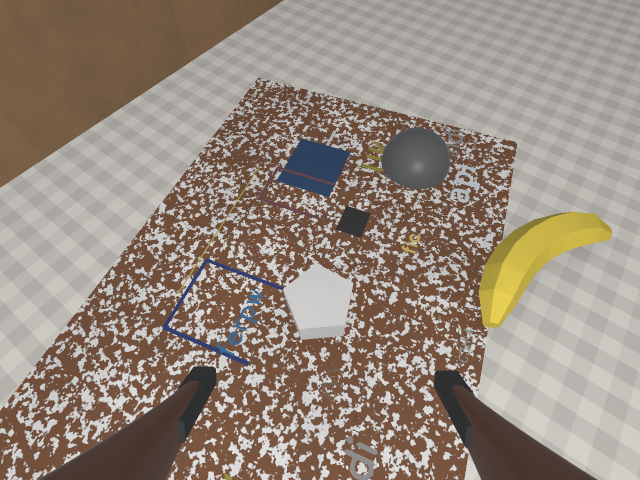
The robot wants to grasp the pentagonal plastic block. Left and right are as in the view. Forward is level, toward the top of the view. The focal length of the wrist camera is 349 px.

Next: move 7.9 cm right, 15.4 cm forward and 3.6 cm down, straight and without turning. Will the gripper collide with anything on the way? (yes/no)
no

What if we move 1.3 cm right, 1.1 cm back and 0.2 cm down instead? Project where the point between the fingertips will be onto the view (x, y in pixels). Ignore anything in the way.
(357, 409)

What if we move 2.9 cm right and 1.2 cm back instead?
(399, 409)

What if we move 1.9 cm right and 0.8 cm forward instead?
(371, 355)

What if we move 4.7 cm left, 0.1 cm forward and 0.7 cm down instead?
(212, 377)
